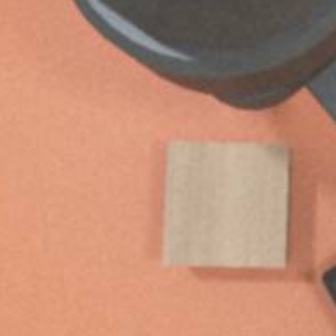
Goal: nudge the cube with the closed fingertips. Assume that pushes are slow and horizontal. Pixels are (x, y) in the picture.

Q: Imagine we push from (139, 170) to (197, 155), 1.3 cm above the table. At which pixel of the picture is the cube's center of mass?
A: (232, 203)

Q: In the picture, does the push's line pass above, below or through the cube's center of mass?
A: Above it

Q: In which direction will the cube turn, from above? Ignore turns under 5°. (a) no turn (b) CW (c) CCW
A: b
